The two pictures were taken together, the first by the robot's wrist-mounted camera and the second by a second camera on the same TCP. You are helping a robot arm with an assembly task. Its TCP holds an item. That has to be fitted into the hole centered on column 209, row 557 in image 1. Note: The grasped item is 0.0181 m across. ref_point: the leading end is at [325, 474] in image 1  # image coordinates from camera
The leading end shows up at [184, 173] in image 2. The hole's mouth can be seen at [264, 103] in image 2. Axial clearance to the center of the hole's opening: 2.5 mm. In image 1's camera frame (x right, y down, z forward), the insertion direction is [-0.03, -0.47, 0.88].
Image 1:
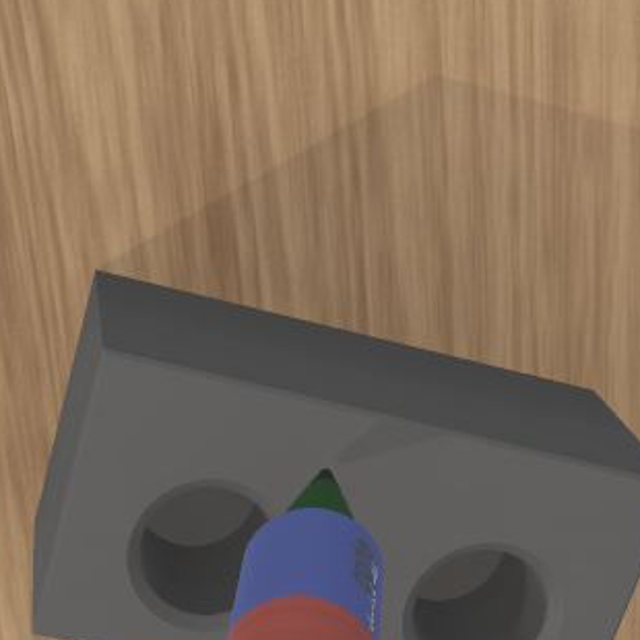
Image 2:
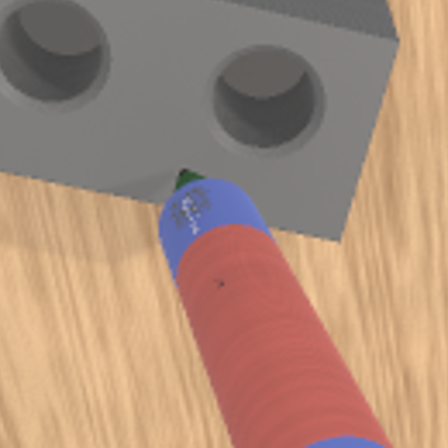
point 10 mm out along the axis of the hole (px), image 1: [214, 584]
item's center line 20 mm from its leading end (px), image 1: [317, 537]
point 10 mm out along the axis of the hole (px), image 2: [264, 123]
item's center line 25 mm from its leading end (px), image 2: [204, 216]
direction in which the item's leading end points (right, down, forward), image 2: [-0.21, -0.37, 0.90]
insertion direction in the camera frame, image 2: [-0.03, -0.47, 0.88]
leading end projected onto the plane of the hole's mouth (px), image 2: [184, 168]
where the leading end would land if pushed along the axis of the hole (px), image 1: [323, 468]

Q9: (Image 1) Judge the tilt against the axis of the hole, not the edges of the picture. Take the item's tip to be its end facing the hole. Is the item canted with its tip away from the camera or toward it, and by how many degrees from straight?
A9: Tip toward the camera, 1.7°

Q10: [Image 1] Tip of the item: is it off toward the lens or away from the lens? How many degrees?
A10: Toward the lens, 1.7°

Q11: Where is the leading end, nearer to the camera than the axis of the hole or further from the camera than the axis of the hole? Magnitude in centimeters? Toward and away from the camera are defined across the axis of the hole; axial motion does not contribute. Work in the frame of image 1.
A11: nearer, 0.80 cm

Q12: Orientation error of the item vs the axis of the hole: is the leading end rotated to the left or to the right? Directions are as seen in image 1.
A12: right

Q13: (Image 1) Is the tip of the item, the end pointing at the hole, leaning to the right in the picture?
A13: Yes

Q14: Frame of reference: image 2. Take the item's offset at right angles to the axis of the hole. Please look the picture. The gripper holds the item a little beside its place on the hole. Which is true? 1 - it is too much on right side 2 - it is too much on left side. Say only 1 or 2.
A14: 2
